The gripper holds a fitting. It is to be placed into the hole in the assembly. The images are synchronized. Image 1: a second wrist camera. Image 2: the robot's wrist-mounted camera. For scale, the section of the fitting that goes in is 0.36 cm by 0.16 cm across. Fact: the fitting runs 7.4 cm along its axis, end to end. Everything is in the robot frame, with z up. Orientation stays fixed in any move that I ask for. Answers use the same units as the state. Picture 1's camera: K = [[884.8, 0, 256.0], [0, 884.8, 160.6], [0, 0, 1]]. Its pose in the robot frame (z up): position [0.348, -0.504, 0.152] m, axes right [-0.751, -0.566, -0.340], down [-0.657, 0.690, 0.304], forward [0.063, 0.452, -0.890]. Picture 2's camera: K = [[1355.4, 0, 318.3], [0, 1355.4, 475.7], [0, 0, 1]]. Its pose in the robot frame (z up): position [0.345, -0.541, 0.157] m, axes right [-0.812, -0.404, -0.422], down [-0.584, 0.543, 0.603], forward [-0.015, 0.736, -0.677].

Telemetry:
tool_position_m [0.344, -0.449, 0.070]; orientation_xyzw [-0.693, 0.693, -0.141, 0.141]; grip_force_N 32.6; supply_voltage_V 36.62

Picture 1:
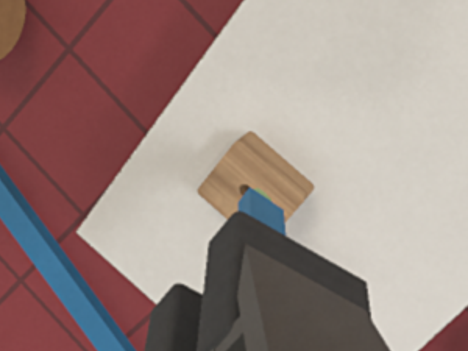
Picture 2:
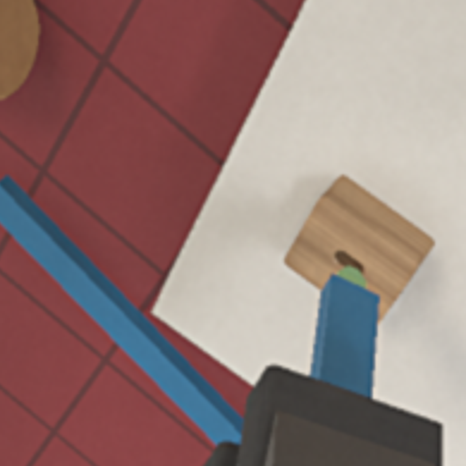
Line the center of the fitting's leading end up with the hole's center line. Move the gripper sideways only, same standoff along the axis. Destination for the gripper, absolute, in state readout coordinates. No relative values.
[0.345, -0.443, 0.070]
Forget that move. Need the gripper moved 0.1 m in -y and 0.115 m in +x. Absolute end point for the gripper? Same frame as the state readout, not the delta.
[0.459, -0.549, 0.070]
